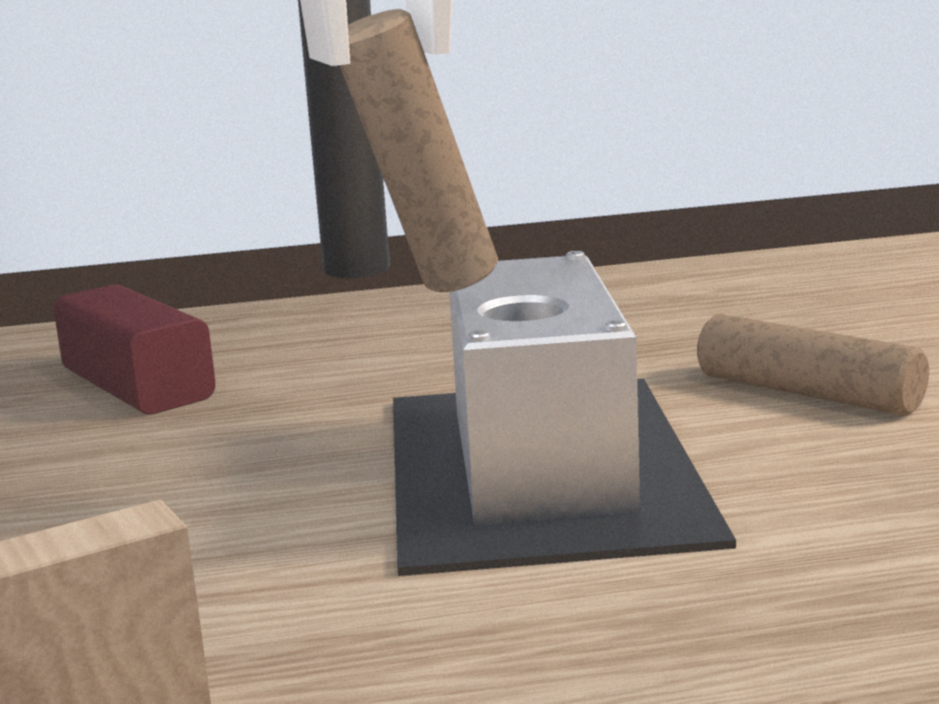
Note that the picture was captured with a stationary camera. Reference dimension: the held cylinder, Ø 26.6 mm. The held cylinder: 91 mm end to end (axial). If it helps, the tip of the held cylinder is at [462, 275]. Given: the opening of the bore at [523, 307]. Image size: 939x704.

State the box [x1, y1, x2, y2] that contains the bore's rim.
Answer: [482, 296, 563, 319]
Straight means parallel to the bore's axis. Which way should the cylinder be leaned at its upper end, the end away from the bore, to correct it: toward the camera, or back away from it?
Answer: Back away from it
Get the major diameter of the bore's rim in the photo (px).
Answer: 81
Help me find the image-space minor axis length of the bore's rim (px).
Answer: 22
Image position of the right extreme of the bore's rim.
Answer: [563, 305]
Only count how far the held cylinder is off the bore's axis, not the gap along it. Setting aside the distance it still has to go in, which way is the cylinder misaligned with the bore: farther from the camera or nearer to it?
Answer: Farther
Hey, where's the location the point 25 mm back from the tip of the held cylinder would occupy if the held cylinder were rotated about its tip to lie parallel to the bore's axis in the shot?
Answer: [458, 203]
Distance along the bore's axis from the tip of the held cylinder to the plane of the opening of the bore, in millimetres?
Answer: 10.6 mm
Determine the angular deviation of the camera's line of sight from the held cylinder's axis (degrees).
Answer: 69
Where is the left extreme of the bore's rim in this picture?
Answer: [482, 310]
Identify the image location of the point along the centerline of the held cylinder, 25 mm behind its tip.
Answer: [438, 210]
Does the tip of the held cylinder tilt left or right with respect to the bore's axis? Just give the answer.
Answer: Right
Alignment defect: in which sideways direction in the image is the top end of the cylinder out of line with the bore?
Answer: Left
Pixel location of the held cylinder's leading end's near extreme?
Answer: [463, 288]
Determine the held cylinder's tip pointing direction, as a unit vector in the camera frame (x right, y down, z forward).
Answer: [0.32, 0.85, 0.41]
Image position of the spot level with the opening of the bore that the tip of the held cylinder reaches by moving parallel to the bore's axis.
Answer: [464, 305]
